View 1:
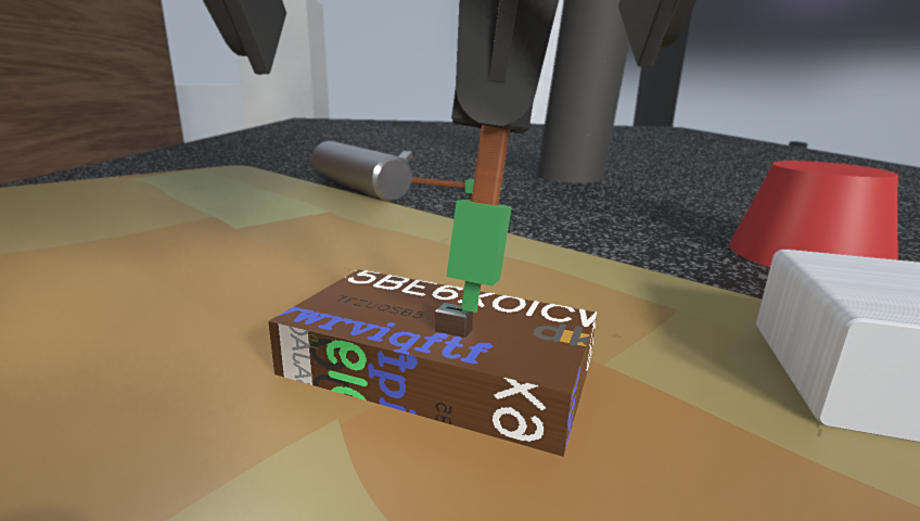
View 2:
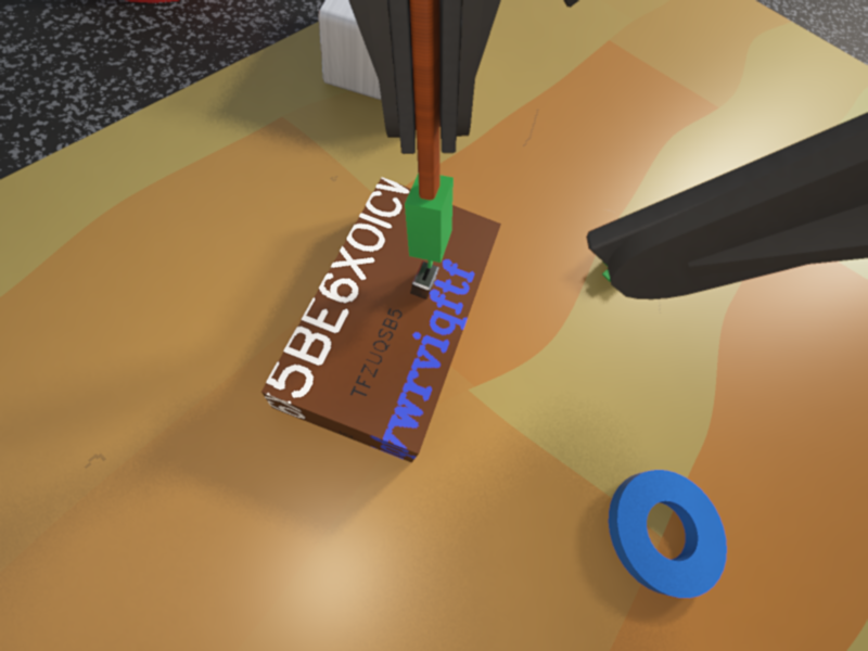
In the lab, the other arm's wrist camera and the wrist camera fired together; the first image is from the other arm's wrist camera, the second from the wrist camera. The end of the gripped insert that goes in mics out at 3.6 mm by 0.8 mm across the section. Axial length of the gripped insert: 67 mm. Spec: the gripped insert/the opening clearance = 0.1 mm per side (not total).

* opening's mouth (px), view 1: (454, 308)
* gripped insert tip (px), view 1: (469, 310)
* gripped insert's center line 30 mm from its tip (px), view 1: (488, 176)
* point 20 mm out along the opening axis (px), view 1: (456, 223)
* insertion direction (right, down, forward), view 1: [-0.03, 0.94, 0.34]
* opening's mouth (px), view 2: (426, 274)
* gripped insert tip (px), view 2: (431, 263)
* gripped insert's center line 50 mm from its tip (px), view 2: (426, 64)
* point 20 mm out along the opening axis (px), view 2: (439, 225)
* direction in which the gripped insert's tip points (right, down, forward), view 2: [0.01, 0.52, 0.86]
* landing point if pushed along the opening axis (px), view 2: (430, 263)
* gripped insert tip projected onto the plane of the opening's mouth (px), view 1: (468, 311)
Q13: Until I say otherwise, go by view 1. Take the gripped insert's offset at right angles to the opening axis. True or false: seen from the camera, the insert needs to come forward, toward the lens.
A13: False
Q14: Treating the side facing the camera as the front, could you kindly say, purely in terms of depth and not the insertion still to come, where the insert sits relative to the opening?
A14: In front of it
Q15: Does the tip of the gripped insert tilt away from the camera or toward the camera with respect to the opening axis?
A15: toward
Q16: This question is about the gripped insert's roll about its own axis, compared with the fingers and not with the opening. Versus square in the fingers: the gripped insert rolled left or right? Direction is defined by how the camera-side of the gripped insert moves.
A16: left
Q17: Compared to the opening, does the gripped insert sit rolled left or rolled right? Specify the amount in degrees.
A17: right, 3°
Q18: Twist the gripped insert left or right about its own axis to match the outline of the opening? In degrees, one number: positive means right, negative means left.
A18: -3
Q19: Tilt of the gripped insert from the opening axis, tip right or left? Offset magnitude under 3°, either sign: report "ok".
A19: left
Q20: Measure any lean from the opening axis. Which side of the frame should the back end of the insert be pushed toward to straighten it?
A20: Left
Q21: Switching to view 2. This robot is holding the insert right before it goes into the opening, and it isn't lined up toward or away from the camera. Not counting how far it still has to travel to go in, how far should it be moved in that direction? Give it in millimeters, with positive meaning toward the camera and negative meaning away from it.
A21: +4 mm
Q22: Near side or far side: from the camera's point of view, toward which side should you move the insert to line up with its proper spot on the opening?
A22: Near side
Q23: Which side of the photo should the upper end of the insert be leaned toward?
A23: The right.
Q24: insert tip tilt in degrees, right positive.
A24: 10
